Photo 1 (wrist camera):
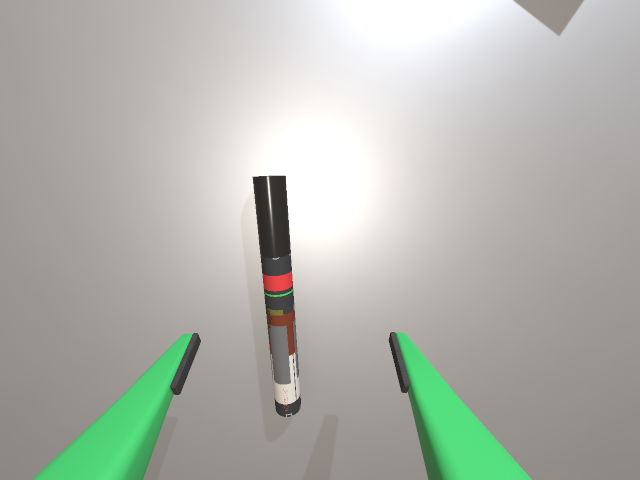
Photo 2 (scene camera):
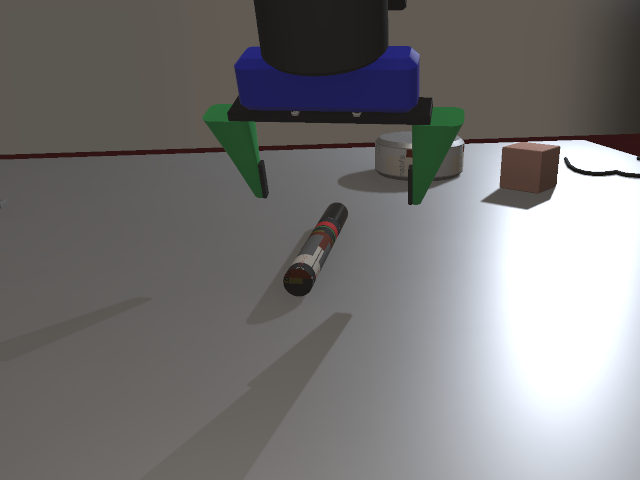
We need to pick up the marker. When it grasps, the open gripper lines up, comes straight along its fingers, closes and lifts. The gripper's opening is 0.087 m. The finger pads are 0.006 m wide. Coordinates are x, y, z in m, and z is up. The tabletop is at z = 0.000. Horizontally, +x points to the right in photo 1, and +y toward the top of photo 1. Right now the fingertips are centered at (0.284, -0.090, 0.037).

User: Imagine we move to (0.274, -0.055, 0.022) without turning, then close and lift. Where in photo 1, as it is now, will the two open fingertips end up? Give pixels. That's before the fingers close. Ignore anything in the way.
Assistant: (183, 253) and (364, 253)

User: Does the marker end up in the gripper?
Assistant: No.
